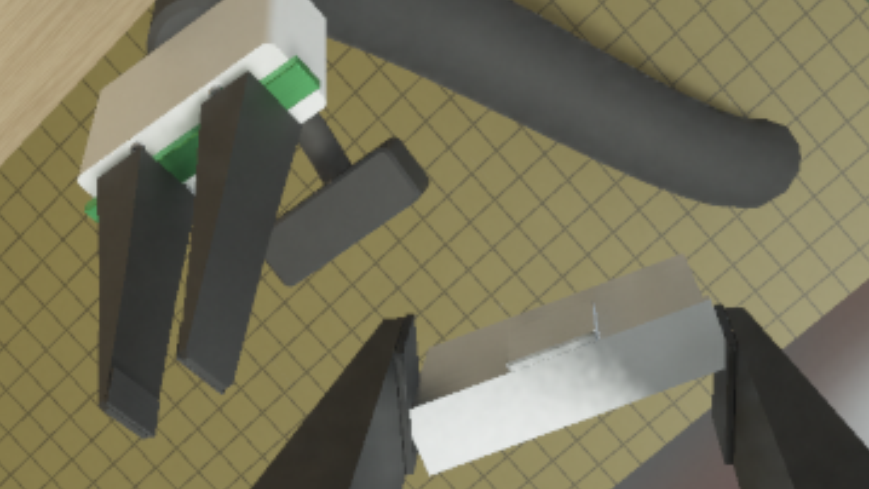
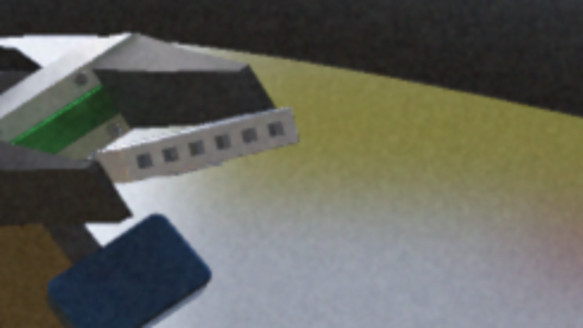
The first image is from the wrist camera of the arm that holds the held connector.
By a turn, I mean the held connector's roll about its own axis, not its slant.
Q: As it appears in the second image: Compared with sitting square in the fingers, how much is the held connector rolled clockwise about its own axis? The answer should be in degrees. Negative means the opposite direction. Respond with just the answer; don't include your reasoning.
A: +19
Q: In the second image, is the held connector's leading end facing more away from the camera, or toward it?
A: Toward
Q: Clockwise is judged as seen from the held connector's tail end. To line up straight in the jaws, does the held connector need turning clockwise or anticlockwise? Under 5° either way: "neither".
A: Clockwise
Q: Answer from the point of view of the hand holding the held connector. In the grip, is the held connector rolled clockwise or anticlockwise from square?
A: Anticlockwise
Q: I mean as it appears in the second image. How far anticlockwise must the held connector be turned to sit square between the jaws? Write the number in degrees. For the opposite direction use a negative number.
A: +19
